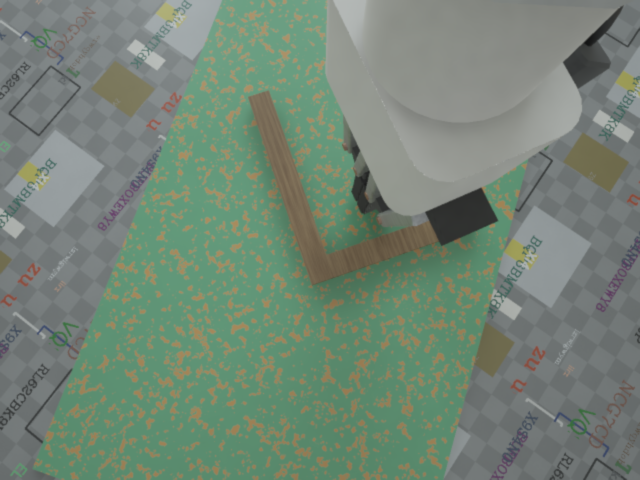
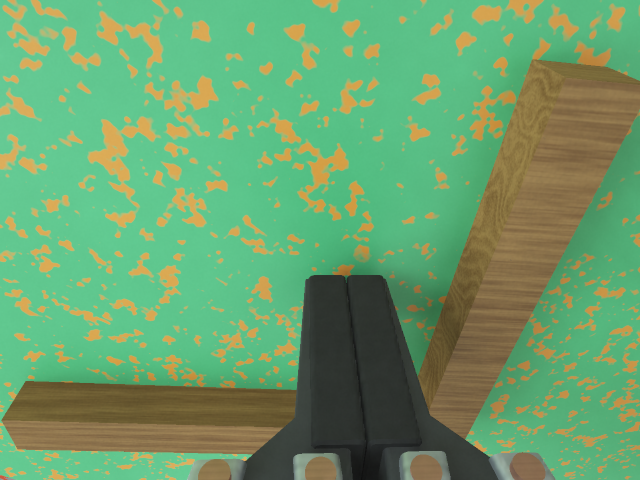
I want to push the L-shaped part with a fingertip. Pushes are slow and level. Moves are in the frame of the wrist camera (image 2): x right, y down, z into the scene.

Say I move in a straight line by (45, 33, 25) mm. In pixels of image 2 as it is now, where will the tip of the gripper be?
(486, 403)

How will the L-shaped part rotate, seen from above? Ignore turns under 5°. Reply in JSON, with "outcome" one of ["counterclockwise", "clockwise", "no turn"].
{"outcome": "clockwise"}

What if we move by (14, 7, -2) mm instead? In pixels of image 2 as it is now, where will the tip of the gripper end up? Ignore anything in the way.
(399, 337)

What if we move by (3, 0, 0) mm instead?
(356, 309)

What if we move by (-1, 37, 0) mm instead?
(341, 456)
